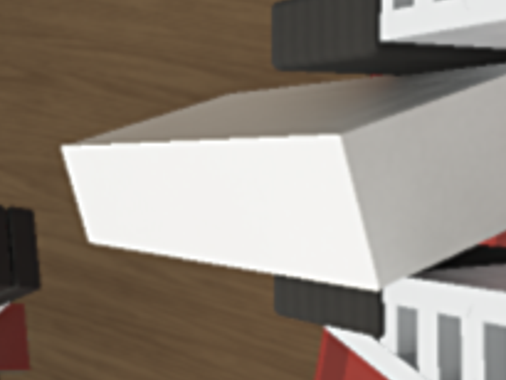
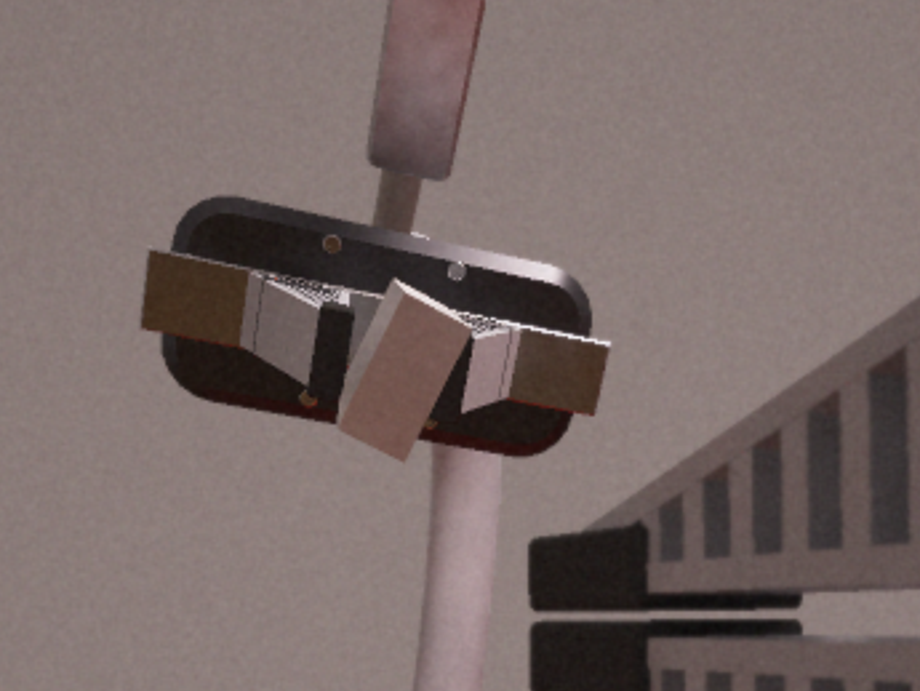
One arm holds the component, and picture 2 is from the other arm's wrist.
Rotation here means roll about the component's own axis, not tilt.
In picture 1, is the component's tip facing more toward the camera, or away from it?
away
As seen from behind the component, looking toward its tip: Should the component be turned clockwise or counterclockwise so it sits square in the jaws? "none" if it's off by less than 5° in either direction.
clockwise
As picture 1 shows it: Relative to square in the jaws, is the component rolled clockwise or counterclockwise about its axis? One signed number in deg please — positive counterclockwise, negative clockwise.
17
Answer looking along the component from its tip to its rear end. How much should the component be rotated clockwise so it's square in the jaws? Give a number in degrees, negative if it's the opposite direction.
-17
